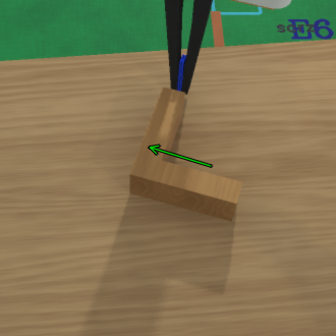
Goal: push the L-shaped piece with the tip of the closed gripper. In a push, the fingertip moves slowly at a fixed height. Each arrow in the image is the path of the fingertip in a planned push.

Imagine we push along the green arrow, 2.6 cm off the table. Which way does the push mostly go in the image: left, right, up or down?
left

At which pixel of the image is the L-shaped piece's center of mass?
(173, 162)

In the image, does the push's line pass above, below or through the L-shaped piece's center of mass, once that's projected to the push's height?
Through it

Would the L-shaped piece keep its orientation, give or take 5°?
Yes
